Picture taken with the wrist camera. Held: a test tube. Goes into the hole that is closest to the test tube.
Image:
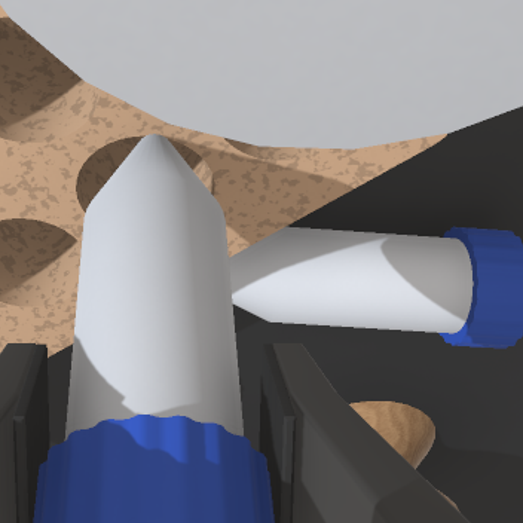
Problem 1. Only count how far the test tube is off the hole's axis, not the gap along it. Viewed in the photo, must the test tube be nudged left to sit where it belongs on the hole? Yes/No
Yes

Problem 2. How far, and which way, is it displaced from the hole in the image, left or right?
1.8 mm right

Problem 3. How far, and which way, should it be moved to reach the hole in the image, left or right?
1.8 mm left

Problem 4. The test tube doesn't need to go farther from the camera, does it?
Yes, it does.

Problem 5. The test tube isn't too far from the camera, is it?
No, it isn't.

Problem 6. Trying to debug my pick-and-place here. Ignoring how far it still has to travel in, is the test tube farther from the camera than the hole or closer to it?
Closer
